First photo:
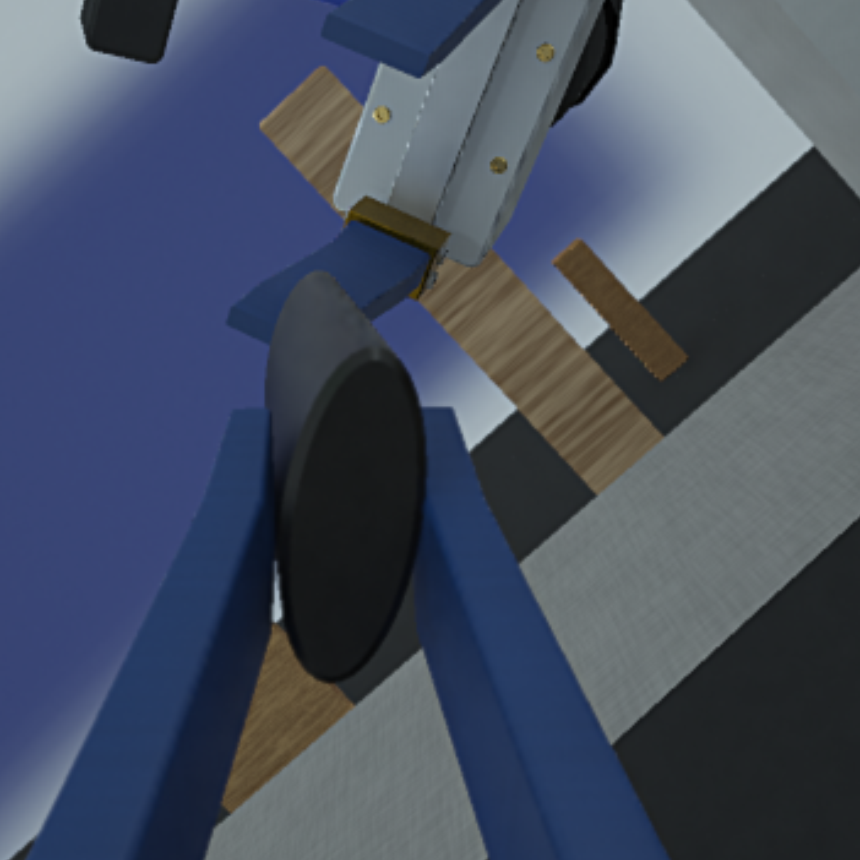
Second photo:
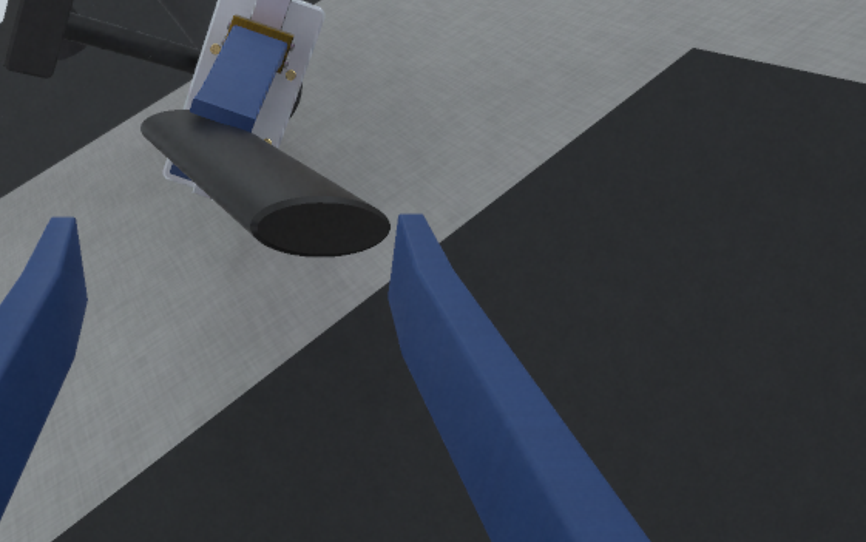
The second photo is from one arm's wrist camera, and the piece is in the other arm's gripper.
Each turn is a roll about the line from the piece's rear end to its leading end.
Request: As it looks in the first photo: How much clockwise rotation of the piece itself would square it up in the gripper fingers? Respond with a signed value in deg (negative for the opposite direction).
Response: -8.7
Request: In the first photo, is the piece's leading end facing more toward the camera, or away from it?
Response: Away
